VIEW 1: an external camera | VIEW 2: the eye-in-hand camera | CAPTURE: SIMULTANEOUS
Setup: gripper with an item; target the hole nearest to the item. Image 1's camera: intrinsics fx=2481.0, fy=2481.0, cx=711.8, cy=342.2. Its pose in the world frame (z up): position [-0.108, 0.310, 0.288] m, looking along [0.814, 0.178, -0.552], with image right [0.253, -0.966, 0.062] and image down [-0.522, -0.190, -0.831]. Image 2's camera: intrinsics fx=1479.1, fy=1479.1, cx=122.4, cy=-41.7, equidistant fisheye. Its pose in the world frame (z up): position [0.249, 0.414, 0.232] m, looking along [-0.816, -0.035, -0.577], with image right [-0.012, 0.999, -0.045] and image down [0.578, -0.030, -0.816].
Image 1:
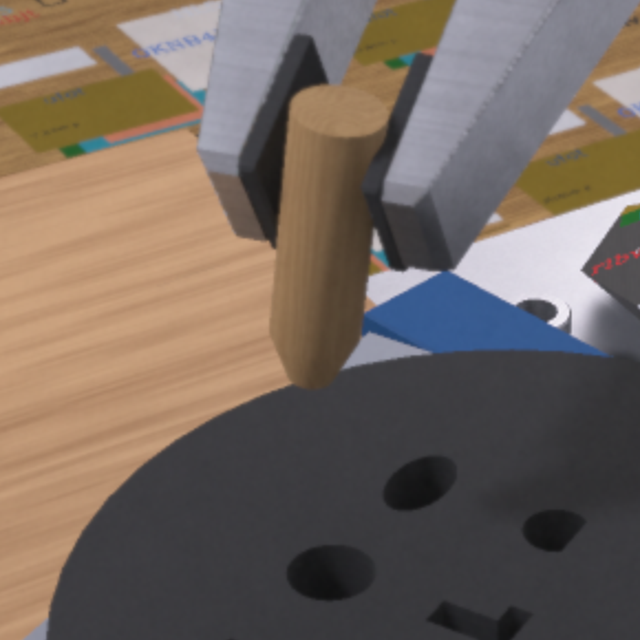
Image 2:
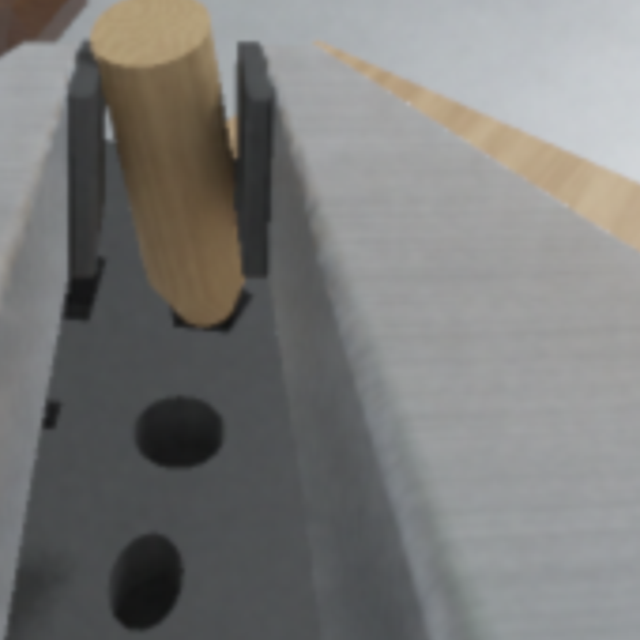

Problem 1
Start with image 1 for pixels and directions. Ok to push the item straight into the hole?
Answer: Not yet. Swing the item's tail end 6.4° left and 3.6° to the far side, pivoting on its tip. Shift the item 1.9 mm right and 4.6 mm to the near side. Then push it straight in.
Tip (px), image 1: [310, 374]
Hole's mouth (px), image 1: [331, 572]
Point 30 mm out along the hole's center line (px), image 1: [326, 388]
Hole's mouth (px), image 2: [179, 432]
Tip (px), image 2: [206, 305]
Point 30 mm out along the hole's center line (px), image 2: [174, 278]
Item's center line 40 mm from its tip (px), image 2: [150, 29]
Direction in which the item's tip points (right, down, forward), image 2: [0.17, 0.81, 0.56]
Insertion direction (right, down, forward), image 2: [0.04, 0.82, 0.58]
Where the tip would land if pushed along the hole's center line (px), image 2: [207, 453]
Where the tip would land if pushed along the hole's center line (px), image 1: [316, 551]
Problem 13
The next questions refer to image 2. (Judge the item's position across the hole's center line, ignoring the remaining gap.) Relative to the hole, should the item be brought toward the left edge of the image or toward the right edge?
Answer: It should be brought toward the left edge.
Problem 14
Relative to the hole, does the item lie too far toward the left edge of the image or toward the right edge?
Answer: It lies too far toward the right edge.
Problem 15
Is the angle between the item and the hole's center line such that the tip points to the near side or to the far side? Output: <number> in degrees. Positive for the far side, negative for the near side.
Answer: -0.8
